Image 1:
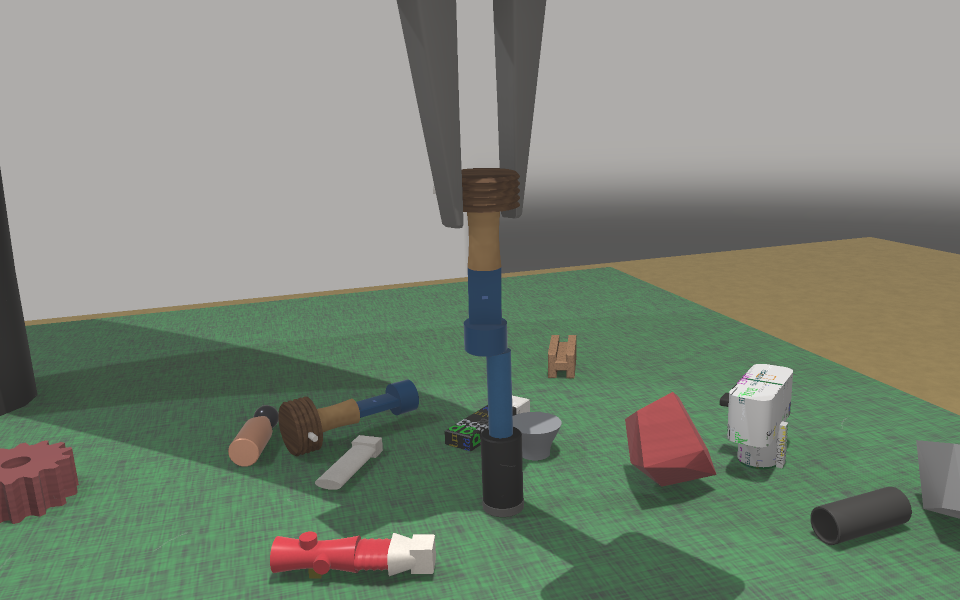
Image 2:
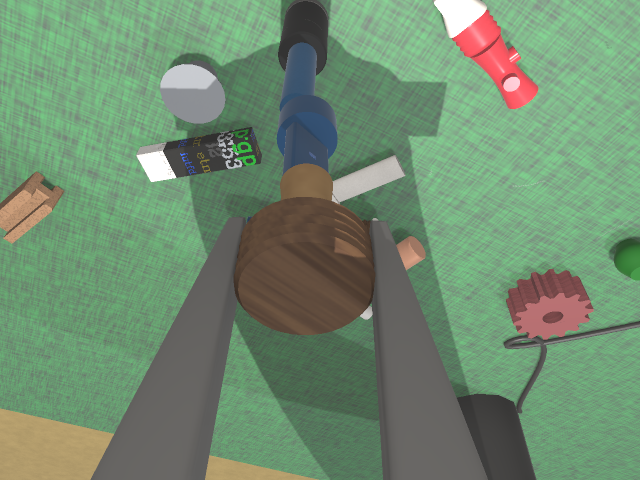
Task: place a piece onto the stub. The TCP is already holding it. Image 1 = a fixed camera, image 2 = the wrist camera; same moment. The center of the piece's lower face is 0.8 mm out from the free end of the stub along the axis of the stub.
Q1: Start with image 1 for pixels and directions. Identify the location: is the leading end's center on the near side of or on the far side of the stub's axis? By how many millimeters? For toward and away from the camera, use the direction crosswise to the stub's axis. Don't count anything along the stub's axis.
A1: 0.6 mm to the far side
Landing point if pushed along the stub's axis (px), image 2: (307, 120)
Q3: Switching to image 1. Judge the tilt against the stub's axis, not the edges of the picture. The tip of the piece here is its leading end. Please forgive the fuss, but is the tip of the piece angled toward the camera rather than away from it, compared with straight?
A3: No
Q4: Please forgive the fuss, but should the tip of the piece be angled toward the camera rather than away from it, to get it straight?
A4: Yes
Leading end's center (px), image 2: (307, 121)
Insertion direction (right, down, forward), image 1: [0.04, 0.97, 0.25]
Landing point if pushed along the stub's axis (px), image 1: (485, 350)
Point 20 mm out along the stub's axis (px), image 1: (496, 305)
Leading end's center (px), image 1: (485, 348)
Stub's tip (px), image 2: (296, 108)
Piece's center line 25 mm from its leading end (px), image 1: (484, 293)
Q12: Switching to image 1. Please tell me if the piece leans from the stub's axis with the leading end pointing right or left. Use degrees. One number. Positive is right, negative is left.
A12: -1
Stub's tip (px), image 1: (498, 350)
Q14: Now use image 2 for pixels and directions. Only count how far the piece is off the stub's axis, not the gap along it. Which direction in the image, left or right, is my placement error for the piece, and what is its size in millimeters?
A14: Right, 3.9 mm
